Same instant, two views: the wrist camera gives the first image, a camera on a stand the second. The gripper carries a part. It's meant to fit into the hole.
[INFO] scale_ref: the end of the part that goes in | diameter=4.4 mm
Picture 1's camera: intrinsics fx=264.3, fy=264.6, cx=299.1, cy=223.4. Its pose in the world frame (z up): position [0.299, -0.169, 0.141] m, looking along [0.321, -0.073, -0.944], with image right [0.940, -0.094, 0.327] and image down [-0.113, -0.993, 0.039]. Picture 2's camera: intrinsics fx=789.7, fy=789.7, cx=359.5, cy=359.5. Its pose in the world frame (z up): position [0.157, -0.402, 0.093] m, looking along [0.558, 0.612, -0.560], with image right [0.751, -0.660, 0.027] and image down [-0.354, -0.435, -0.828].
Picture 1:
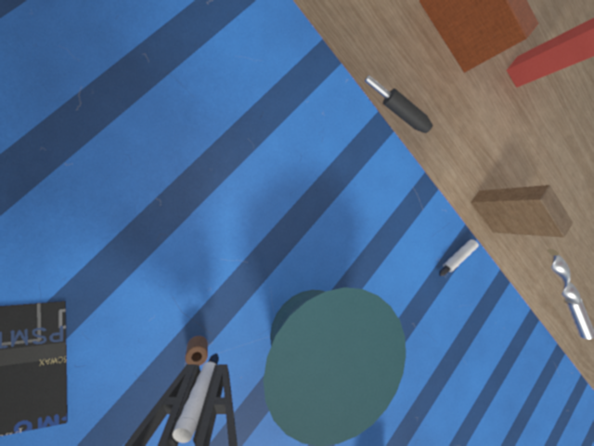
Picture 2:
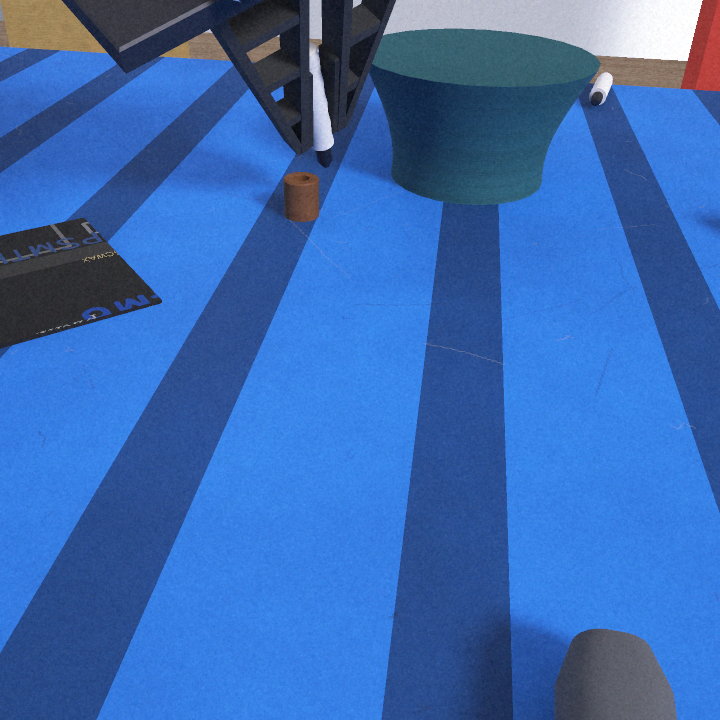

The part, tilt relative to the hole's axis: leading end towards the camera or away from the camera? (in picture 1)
towards
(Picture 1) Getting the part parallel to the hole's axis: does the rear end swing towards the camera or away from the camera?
towards
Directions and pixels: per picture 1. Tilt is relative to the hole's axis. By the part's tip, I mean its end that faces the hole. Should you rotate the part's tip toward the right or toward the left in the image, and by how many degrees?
Toward the left, 18°
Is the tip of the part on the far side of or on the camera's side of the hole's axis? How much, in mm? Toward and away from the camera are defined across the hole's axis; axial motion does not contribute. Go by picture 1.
camera's side, 0.5 mm
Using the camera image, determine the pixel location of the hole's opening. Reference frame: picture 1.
(196, 356)
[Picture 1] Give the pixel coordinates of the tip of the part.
(216, 355)
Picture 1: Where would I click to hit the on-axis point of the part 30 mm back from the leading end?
(190, 416)
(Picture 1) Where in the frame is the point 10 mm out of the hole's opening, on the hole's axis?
(195, 368)
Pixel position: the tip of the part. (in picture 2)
(326, 165)
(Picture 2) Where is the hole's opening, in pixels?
(301, 177)
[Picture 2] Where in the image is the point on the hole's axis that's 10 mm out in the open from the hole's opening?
(300, 142)
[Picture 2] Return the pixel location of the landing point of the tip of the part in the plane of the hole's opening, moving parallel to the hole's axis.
(326, 171)
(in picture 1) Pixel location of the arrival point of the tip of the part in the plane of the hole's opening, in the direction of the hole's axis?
(215, 353)
